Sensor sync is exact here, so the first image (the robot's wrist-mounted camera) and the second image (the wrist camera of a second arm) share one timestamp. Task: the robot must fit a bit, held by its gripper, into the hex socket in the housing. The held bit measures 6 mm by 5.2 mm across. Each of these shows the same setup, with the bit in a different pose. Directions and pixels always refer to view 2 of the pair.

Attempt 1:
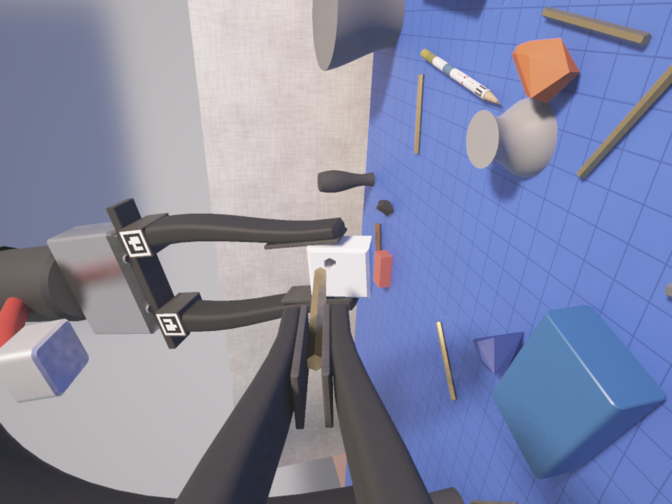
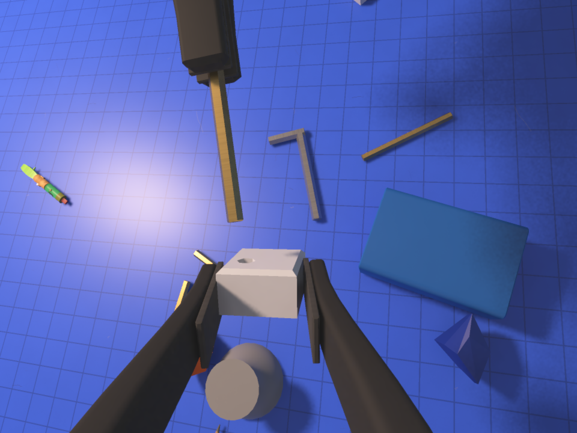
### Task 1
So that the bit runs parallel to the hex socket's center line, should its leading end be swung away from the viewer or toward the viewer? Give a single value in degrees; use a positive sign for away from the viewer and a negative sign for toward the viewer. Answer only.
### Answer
13

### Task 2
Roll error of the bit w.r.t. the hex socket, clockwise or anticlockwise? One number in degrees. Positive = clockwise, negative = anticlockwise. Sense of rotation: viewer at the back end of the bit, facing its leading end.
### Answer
0

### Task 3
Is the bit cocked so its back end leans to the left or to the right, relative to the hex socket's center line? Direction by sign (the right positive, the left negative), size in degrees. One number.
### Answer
-6

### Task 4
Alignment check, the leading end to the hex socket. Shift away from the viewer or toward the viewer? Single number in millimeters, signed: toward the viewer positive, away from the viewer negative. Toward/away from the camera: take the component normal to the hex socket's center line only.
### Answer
-0.6

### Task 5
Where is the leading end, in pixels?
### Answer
x=235, y=221

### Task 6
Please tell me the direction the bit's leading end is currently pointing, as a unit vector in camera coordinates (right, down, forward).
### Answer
[0.14, 0.99, -0.04]

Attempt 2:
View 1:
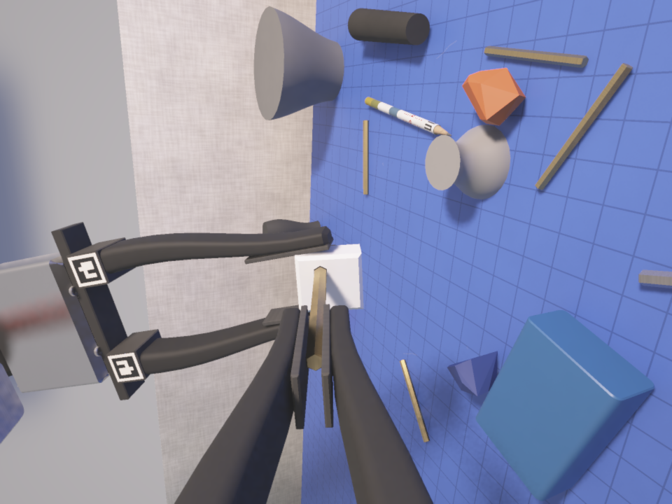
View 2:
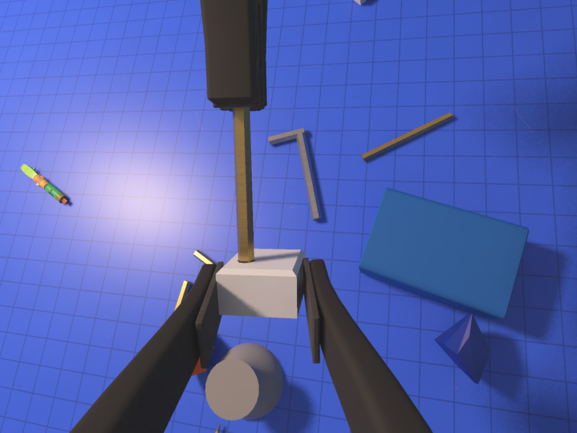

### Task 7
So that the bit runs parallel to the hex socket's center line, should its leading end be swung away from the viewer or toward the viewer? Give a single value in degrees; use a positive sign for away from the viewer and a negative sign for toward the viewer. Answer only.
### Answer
0

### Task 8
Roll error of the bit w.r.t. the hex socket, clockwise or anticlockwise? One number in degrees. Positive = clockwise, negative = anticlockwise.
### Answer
0

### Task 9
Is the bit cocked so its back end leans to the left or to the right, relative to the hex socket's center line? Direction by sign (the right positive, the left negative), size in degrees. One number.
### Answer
0

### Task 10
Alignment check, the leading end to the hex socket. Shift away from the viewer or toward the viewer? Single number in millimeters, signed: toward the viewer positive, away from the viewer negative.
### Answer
0.0

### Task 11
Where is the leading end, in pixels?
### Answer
x=246, y=260

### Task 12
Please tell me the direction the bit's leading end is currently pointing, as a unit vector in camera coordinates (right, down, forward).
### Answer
[0.01, 0.99, 0.16]

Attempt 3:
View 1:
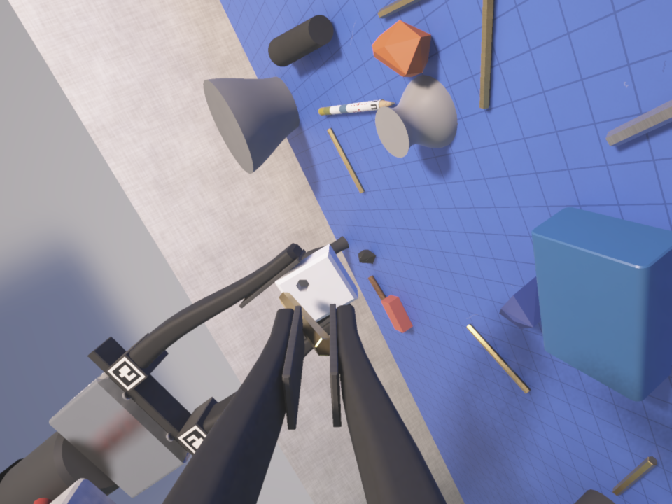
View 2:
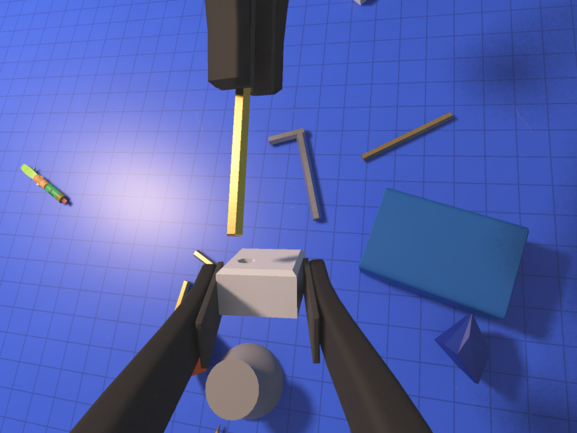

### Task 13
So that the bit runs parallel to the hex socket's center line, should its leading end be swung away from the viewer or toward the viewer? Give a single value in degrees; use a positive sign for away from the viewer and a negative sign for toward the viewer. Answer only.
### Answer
18

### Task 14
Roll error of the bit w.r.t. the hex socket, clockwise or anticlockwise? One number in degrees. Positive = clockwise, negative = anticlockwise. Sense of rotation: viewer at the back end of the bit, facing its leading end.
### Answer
10

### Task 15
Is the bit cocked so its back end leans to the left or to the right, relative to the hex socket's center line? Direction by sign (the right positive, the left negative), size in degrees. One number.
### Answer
5

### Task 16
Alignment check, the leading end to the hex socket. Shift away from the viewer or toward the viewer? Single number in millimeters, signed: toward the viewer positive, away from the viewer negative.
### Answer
-6.4

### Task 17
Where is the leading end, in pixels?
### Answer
x=234, y=236

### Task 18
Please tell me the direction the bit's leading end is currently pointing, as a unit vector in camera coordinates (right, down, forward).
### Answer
[-0.04, 0.99, -0.16]
